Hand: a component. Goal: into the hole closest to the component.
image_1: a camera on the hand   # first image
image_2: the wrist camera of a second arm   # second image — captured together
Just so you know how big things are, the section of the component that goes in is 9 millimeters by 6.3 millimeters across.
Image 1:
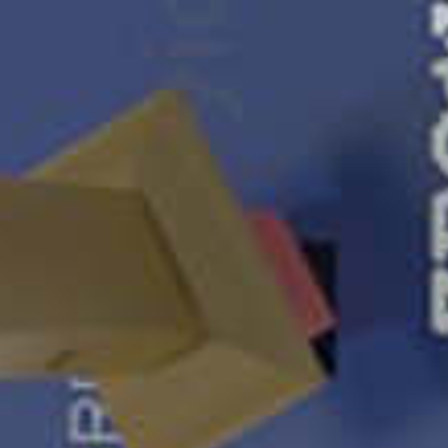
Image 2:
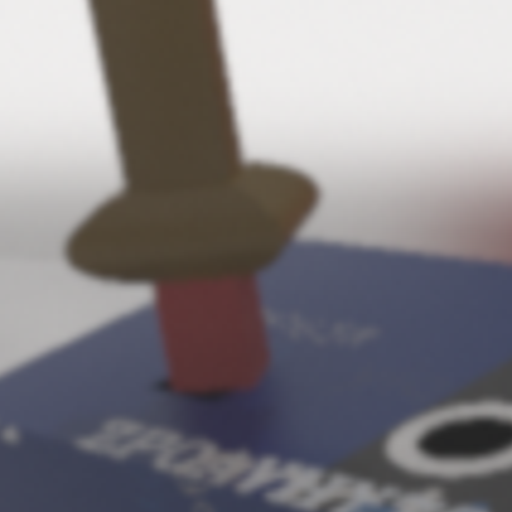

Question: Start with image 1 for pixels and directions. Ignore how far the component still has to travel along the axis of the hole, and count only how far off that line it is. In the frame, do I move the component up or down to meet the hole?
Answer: down

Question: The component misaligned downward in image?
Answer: No

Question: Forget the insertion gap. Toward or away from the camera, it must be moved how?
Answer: Toward the camera

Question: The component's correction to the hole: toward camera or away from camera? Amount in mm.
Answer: Toward camera, 1 mm.

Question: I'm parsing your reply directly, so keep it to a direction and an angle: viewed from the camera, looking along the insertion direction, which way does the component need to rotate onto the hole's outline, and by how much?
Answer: clockwise 28.3°
